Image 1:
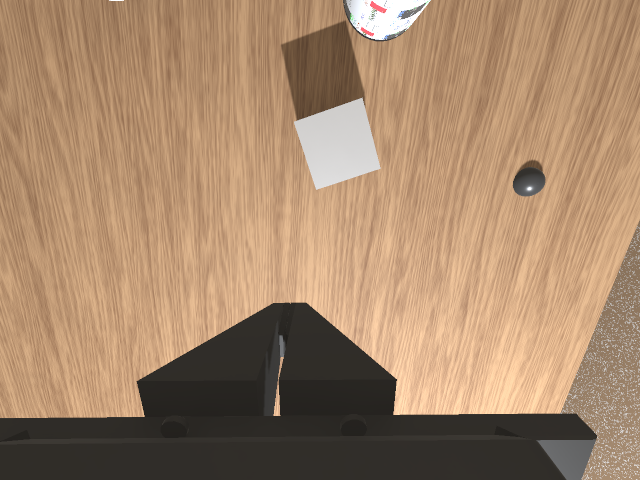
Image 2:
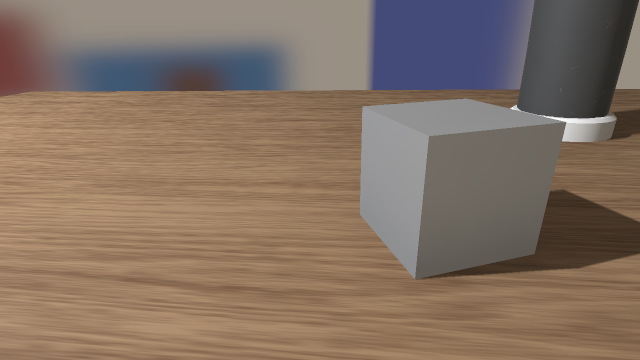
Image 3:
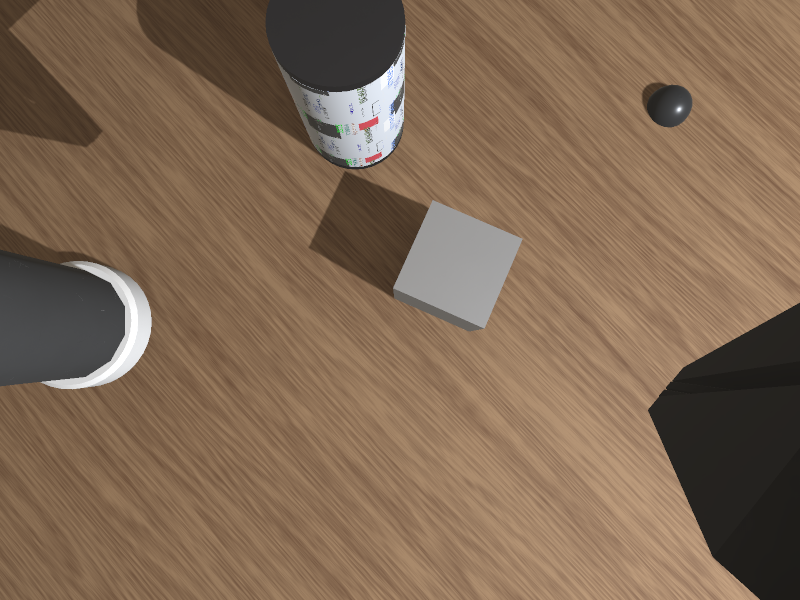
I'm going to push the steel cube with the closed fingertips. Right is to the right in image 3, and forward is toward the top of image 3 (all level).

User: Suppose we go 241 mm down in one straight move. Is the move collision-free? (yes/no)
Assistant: no
